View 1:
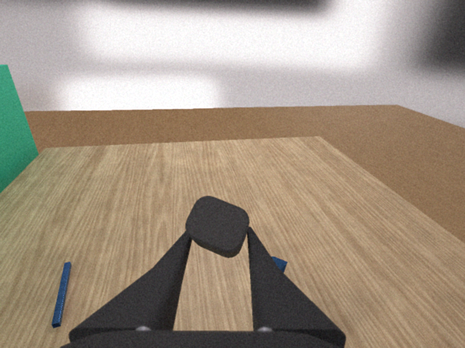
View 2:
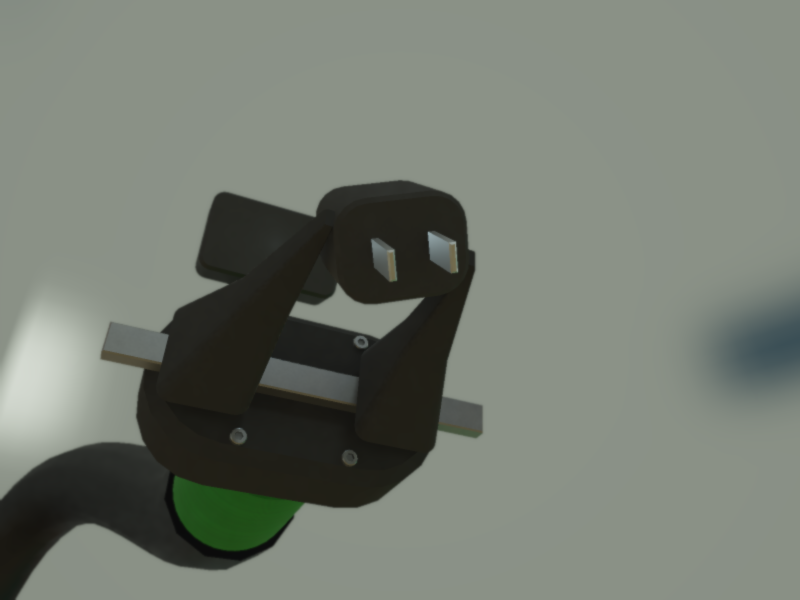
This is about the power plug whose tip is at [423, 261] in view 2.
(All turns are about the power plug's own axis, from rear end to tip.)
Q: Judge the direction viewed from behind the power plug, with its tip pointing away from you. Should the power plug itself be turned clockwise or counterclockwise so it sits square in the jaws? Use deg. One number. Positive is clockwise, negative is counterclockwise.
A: -22
